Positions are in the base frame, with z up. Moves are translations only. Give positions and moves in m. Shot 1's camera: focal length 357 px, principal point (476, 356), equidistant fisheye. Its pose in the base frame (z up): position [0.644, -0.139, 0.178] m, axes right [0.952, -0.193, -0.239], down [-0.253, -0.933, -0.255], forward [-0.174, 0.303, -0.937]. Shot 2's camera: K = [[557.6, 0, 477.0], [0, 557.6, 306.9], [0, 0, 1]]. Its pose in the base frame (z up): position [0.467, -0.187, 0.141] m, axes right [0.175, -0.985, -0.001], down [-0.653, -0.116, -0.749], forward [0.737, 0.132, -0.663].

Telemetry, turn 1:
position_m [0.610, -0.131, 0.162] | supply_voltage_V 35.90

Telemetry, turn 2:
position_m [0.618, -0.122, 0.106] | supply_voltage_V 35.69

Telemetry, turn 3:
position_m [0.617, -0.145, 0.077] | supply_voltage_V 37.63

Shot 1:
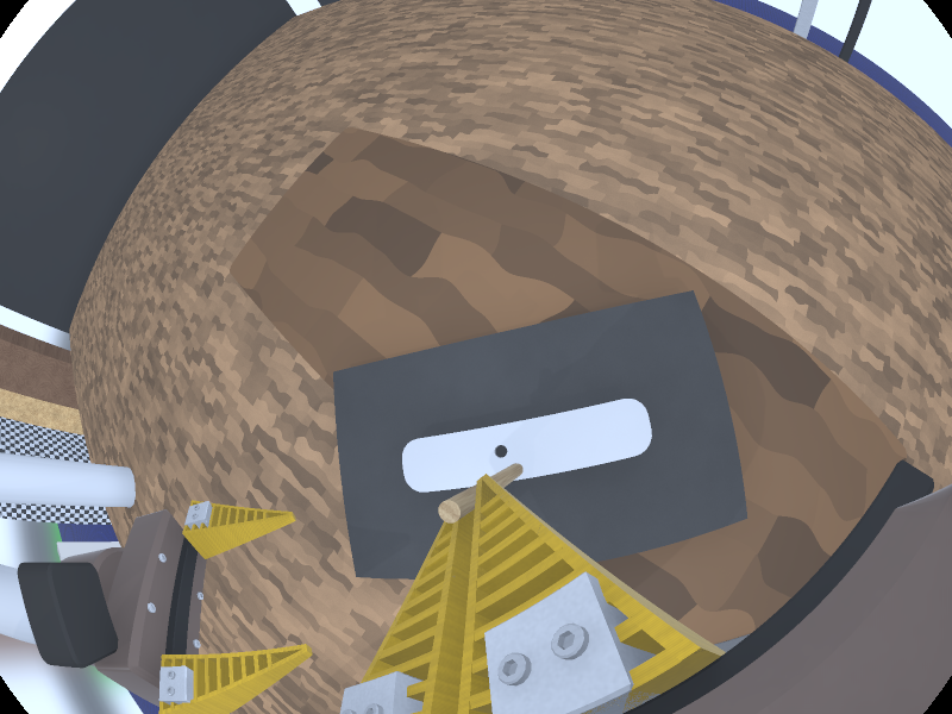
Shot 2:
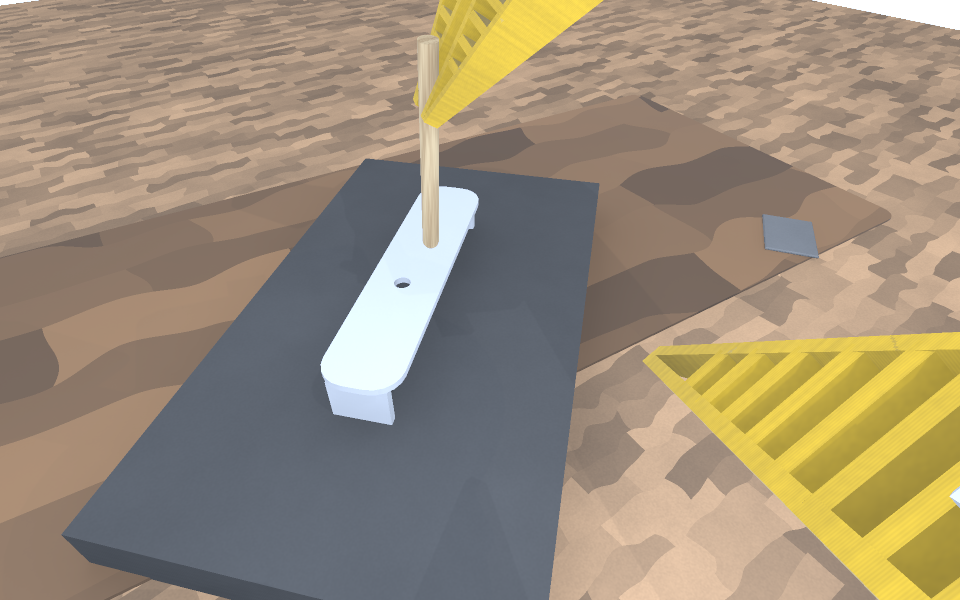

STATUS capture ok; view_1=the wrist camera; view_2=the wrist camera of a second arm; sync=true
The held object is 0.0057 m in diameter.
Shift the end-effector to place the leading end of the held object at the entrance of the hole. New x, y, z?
[0.609, -0.136, 0.065]

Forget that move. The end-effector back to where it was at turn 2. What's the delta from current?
[0.001, 0.023, 0.029]

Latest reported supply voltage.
37.63 V

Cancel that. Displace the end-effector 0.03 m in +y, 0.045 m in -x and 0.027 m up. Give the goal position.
[0.572, -0.115, 0.104]
